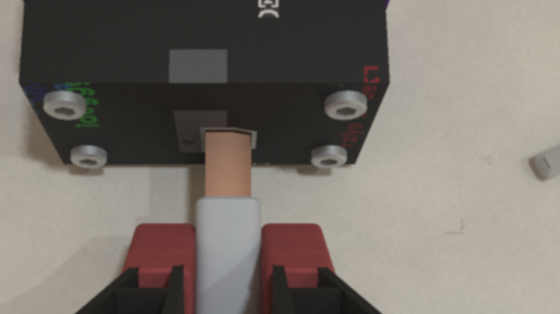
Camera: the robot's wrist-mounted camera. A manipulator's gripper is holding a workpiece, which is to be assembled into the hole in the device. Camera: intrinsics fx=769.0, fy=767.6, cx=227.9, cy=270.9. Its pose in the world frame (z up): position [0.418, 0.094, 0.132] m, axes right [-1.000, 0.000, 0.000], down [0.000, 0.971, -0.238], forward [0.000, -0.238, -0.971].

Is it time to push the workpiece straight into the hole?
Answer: Yes. It's lined up and straight, so push it straight in.
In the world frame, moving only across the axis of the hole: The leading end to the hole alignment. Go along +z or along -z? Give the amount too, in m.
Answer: +z, 0.0001 m
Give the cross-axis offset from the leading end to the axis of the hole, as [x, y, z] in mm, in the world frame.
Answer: [0.0, 0.0, 0.1]
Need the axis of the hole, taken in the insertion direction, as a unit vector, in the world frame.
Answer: [0.00, -1.00, 0.00]
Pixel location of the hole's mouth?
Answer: [228, 140]
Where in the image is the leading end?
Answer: [228, 141]
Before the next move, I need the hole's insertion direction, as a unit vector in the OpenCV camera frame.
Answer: [0.00, -0.97, 0.24]
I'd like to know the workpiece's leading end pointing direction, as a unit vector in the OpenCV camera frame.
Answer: [0.00, -0.97, 0.24]
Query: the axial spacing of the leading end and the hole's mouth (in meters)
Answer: 0.0002 m
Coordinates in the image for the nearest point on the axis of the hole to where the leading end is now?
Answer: [228, 140]
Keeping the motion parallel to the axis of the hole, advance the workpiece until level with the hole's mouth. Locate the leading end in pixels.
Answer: [228, 140]
